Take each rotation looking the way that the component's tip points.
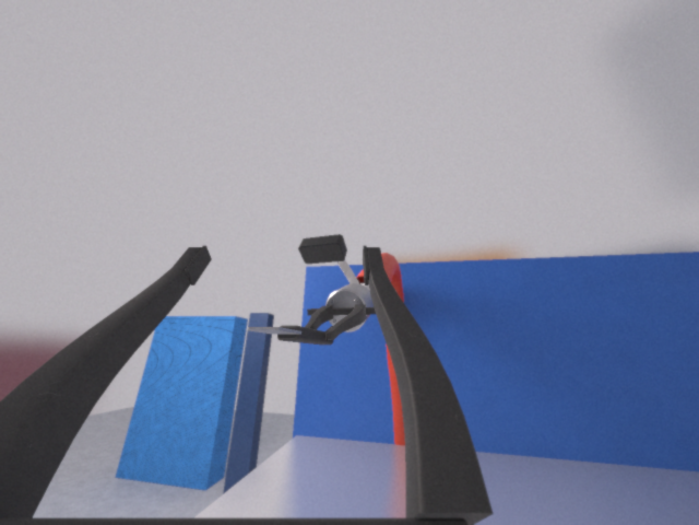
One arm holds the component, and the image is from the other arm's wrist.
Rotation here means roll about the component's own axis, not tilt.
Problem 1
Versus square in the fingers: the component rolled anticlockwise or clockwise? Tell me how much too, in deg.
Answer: 0 deg
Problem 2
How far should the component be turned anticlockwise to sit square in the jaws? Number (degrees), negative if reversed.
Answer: 0
